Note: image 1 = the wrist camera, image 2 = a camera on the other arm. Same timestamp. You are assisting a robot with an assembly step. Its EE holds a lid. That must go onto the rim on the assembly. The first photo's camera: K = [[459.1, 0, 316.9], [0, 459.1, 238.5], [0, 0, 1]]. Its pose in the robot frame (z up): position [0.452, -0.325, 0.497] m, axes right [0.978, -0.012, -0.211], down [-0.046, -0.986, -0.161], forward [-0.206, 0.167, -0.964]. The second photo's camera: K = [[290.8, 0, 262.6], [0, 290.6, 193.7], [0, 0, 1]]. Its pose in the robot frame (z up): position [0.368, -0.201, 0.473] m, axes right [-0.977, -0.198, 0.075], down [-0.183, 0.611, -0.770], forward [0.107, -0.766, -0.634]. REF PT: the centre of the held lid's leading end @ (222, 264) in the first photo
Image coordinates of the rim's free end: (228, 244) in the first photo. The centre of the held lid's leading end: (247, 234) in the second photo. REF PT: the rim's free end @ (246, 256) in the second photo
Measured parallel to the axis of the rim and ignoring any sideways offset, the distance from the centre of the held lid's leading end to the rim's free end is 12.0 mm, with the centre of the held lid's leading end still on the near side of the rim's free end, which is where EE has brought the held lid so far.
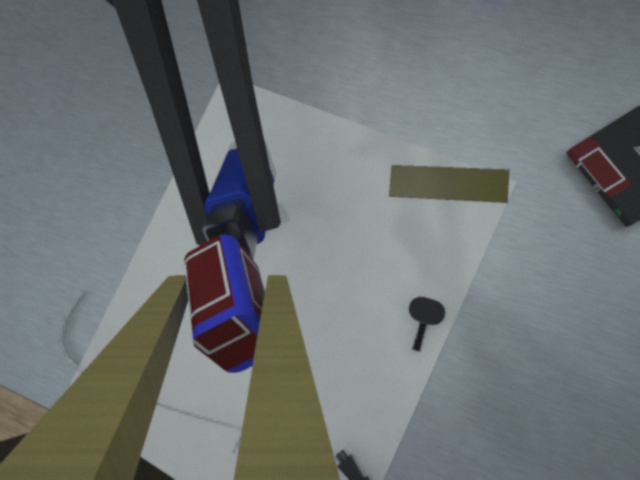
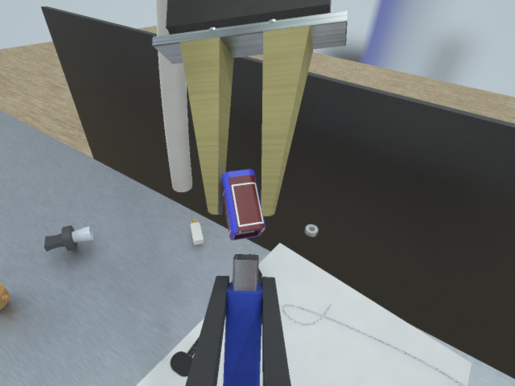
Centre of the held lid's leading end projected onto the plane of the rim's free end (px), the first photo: (228, 245)
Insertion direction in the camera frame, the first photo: [-0.01, -0.53, 0.85]
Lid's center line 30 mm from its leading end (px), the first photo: (236, 335)
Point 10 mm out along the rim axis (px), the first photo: (224, 260)
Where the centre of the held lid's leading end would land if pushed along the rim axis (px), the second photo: (246, 256)
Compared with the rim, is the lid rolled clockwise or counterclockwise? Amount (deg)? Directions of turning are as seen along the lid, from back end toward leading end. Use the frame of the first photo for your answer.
Counterclockwise, 9°
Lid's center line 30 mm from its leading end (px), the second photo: (238, 183)
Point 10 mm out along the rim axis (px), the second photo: (246, 238)
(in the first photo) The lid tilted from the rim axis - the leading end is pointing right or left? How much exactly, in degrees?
Left, 18°
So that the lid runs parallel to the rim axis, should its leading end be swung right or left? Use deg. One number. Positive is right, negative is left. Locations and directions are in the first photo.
18
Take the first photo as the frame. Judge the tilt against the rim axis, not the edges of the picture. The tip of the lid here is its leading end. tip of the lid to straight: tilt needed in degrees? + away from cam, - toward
+4°
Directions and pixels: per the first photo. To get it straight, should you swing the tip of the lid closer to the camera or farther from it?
farther
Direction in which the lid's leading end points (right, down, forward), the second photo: [0.19, 0.94, -0.29]
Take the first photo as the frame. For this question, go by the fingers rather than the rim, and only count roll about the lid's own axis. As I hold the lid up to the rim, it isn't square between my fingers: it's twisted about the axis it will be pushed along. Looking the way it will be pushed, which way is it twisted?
Counterclockwise
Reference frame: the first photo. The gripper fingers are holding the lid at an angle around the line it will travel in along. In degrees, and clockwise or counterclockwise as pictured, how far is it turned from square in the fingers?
23 degrees, counterclockwise
